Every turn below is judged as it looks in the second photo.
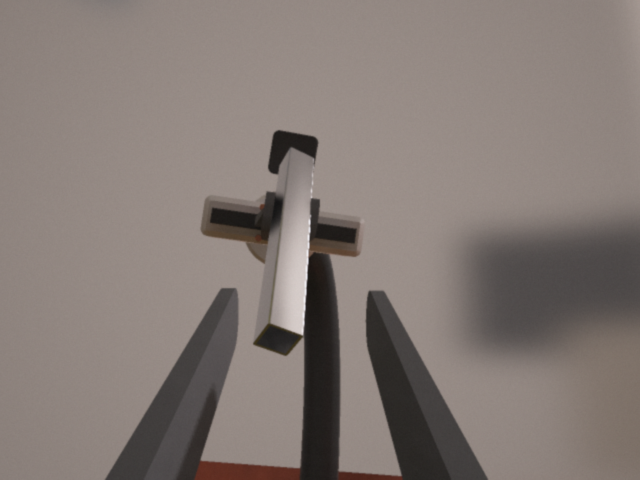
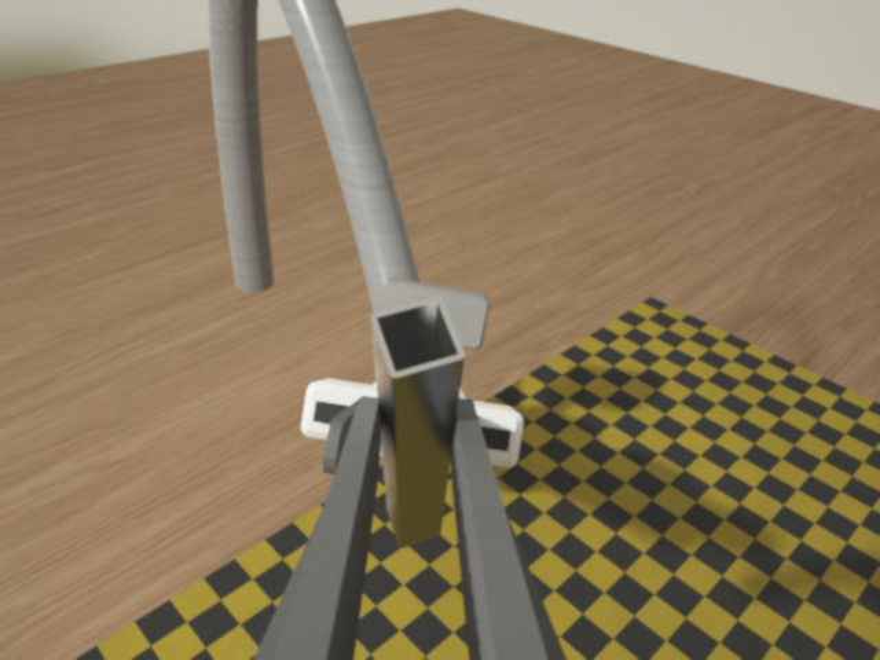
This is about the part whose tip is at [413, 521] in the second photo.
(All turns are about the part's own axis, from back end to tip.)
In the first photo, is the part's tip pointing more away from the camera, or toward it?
toward
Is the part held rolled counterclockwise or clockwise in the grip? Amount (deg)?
19° counterclockwise
